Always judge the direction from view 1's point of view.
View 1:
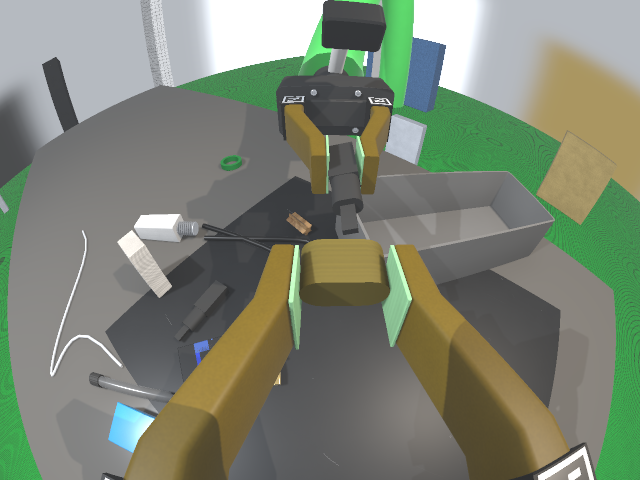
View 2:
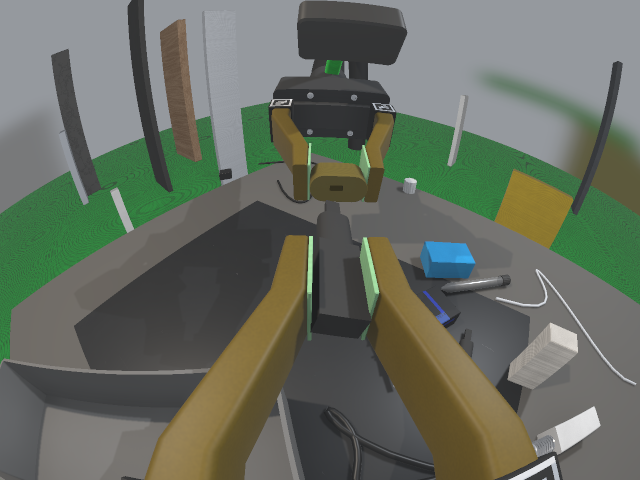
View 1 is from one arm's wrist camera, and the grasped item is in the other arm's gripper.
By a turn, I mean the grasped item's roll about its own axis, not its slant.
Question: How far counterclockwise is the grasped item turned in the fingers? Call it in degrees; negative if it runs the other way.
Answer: 14
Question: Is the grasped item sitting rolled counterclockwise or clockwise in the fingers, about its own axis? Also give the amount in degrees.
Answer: counterclockwise, 14°
